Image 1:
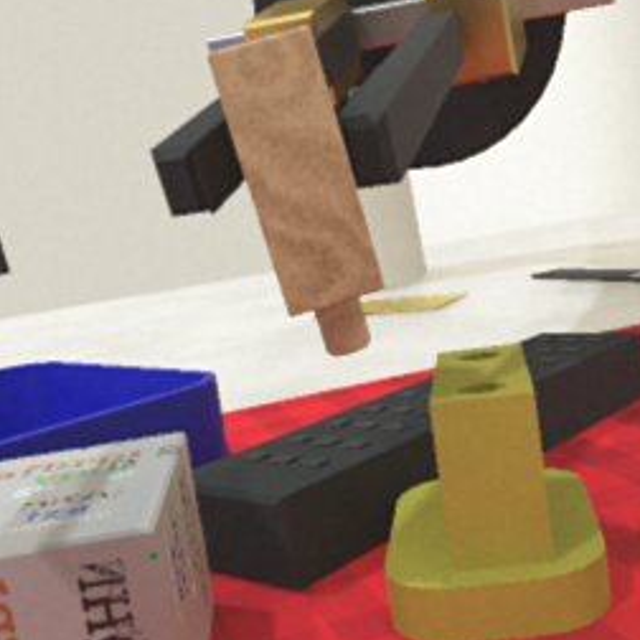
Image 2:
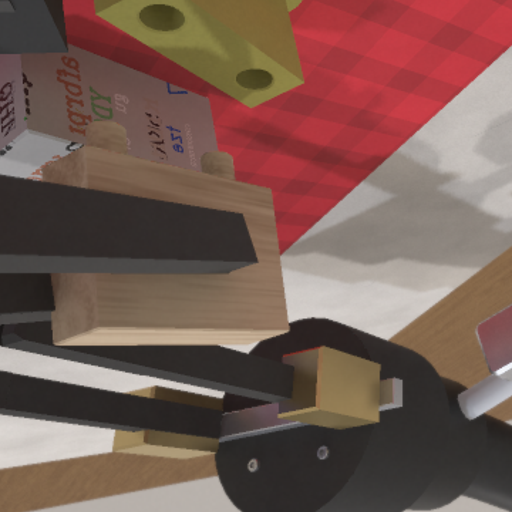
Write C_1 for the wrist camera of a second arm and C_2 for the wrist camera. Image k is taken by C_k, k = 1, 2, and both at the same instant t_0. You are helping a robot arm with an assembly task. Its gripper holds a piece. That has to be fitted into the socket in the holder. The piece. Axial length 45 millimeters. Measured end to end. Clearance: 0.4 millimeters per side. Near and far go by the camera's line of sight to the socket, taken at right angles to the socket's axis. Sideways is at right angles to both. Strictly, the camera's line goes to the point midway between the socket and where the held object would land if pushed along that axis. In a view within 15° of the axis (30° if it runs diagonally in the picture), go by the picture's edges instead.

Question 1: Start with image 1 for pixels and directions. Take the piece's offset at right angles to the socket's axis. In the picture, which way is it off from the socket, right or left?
left
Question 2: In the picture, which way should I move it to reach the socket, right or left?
right
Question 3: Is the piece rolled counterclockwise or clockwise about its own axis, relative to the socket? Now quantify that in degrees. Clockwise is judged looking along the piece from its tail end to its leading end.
11° counterclockwise
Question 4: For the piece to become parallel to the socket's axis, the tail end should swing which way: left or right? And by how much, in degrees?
8° right
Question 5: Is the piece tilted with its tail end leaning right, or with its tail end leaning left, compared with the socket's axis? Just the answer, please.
left
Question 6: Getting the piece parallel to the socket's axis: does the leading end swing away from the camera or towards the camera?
towards
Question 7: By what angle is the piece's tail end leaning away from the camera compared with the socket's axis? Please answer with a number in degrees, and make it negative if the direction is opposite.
-4
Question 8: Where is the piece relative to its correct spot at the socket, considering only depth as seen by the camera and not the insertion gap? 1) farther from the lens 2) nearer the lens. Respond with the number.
2
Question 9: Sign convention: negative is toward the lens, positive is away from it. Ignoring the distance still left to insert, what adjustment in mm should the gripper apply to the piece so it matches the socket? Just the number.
5
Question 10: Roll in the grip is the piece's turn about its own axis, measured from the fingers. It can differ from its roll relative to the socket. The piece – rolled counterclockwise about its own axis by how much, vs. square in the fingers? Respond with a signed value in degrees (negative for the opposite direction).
+21
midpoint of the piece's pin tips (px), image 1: (343, 332)
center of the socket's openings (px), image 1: (479, 369)
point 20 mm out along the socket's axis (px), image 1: (464, 250)
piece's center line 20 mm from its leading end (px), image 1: (306, 211)
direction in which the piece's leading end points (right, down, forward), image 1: [0.27, 0.94, 0.22]
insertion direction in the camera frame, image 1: [0.14, 0.98, 0.15]
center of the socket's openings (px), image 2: (212, 52)
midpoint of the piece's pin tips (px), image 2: (164, 142)
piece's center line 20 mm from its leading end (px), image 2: (173, 226)
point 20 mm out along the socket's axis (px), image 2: (227, 131)
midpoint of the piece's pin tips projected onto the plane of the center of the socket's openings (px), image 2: (159, 104)
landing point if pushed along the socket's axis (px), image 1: (352, 393)
